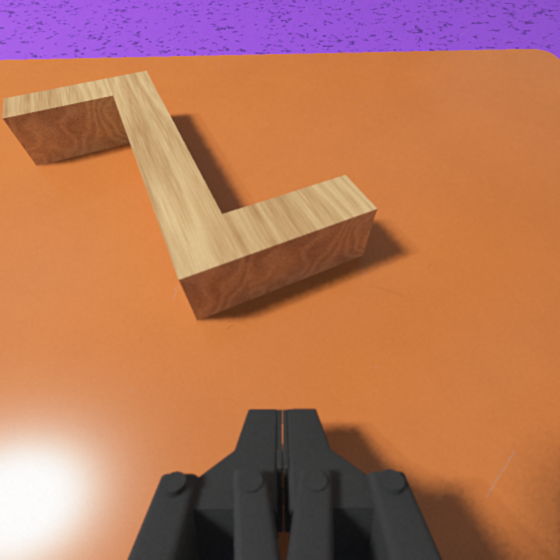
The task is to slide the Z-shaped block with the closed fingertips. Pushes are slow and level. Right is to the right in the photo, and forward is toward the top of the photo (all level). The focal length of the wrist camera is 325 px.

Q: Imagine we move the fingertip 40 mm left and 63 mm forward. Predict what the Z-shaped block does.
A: It slides along with almost no turn.

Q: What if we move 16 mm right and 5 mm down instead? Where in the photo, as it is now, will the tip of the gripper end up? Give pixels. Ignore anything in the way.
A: (336, 442)
